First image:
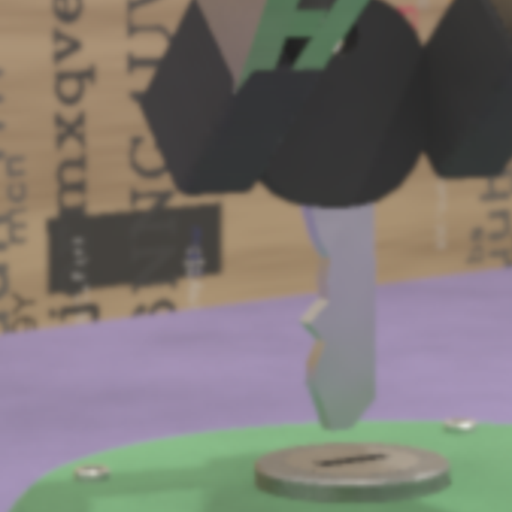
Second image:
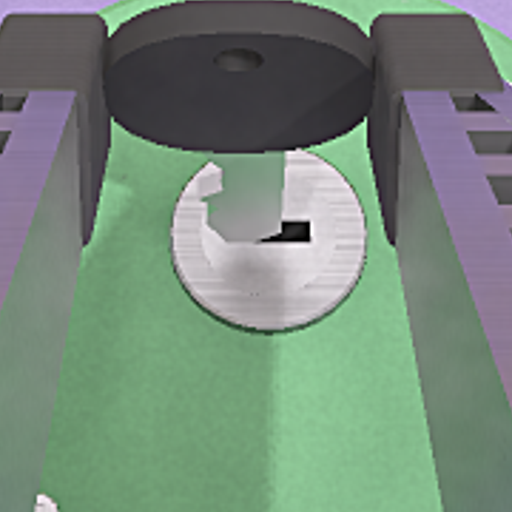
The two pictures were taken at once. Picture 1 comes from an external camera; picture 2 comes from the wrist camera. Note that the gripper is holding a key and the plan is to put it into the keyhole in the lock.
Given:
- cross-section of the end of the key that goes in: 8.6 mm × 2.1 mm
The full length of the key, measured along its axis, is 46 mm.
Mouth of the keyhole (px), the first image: [352, 460]
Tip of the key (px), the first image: [336, 428]
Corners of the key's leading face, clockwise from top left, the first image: [321, 428], [341, 425], [352, 428], [332, 431]
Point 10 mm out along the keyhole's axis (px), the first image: [351, 370]
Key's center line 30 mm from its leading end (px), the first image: [335, 149]
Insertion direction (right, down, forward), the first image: [0.01, 0.99, 0.14]
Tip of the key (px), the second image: [238, 233]
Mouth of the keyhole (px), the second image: [268, 231]
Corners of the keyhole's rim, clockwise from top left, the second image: [226, 220], [310, 220], [310, 242], [226, 242]
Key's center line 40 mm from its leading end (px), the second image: [238, 54]
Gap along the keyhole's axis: 4.2 mm
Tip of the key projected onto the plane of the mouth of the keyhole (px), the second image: [238, 248]
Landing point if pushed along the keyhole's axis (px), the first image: [337, 466]

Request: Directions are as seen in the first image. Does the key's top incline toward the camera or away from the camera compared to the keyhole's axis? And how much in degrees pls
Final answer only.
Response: 0°

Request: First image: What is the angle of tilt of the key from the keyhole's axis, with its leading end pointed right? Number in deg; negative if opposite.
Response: 0

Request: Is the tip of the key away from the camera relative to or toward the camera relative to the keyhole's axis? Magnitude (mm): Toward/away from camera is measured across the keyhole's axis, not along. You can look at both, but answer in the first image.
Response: Toward, 3.3 mm

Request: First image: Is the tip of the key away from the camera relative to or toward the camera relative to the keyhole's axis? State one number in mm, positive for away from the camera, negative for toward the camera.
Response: -3.3

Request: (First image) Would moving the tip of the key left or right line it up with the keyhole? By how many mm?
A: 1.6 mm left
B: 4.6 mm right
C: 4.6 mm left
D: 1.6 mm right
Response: D

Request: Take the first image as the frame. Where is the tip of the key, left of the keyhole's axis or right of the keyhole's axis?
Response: Left

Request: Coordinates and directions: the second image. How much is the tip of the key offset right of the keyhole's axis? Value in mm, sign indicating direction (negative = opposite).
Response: -3.2

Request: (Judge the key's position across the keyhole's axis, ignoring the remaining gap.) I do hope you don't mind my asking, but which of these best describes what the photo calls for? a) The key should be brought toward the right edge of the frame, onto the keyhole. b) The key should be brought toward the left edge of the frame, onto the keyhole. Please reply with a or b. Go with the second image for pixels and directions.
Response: a

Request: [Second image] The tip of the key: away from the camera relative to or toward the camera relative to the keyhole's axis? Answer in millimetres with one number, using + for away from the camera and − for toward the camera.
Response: -2.0
